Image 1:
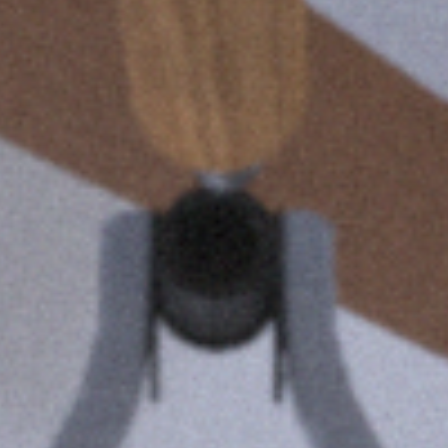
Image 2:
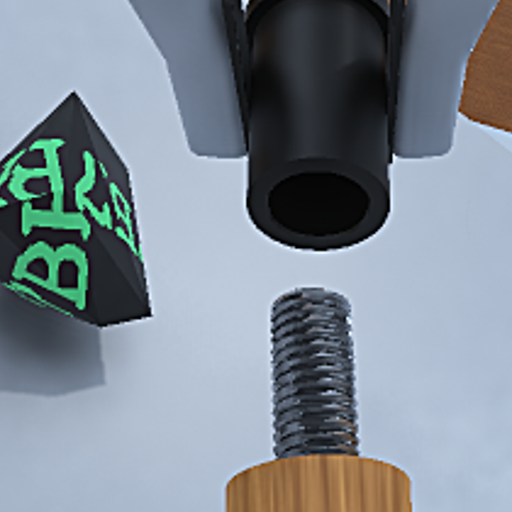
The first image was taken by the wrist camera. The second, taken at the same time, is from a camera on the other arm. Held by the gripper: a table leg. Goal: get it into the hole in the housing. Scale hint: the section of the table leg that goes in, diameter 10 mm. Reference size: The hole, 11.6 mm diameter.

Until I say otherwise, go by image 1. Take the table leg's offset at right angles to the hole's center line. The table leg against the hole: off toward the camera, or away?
away
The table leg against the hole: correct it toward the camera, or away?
toward the camera
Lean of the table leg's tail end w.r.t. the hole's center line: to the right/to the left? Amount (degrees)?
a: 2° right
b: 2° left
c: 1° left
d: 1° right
b
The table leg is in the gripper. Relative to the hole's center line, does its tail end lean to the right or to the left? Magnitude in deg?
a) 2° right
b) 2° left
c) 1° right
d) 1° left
b
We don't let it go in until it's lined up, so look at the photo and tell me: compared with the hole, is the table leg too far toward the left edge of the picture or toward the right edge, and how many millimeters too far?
Toward the right edge, 1.0 mm
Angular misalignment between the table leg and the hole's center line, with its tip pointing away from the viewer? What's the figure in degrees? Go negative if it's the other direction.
-1
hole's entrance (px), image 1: (217, 240)
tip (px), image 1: (226, 157)
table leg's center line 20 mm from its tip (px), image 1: (221, 101)
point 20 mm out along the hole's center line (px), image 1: (217, 197)
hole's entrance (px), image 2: (318, 207)
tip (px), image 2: (310, 307)
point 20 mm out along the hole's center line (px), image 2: (317, 359)
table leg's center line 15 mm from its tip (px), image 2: (315, 419)
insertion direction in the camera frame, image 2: [-0.01, -0.92, 0.39]
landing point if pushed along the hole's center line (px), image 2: (311, 256)
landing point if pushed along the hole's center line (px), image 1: (226, 175)
